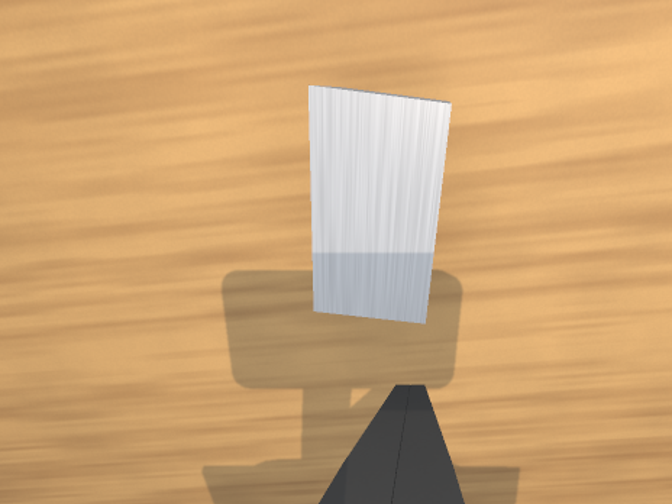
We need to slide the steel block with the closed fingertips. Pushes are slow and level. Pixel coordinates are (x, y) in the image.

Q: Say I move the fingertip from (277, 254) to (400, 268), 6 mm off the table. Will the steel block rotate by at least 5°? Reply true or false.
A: true

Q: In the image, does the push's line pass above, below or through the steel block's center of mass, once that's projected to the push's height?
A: Below it

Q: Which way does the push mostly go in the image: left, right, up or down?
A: right
